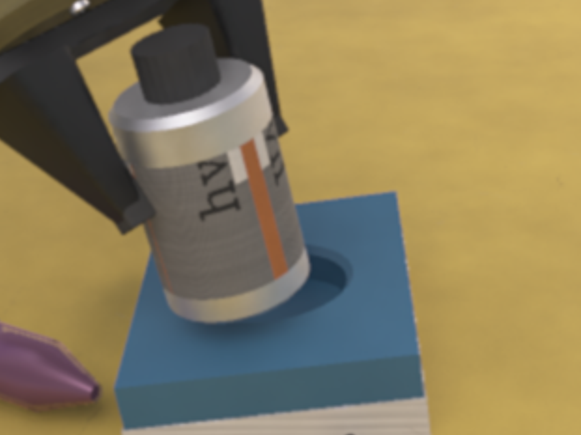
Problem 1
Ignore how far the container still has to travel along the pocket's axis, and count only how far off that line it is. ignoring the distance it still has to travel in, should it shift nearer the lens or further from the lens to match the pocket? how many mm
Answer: further from the lens, 18.5 mm

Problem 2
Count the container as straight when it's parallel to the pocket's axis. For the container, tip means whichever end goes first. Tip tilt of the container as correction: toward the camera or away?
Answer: As correction, the tip should be tilted 2° toward the camera.

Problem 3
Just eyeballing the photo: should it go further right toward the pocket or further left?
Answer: It should go further right.

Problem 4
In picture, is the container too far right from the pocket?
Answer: No

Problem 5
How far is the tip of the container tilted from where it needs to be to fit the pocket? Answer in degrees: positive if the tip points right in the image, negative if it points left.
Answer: +5°

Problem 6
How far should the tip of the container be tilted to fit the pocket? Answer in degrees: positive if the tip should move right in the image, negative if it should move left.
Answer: -5°

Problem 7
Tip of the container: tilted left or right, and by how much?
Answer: Right by 5°
